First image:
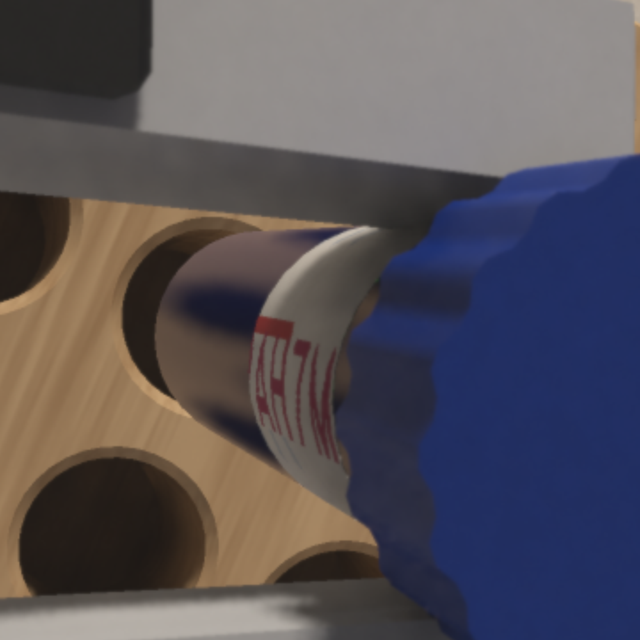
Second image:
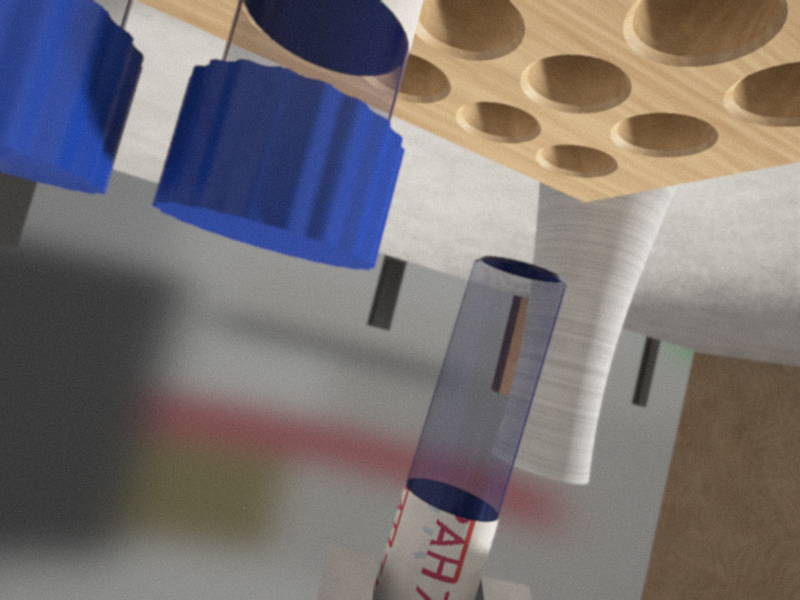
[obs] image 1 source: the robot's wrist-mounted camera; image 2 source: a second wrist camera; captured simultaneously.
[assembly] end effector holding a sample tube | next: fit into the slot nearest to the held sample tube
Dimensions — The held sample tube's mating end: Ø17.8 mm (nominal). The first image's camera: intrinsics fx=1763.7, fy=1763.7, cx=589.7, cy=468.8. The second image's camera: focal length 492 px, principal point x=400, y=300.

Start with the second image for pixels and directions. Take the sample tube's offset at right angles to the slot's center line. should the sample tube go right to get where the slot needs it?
yes
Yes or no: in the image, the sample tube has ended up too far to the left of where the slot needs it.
Yes
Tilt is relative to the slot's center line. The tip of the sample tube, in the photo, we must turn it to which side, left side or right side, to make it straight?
left
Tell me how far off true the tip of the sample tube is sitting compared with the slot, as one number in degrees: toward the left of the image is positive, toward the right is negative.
-3°
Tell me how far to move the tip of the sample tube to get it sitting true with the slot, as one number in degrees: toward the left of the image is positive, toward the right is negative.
3°
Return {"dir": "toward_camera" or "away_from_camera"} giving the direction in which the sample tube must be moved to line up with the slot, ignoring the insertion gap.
{"dir": "away_from_camera"}
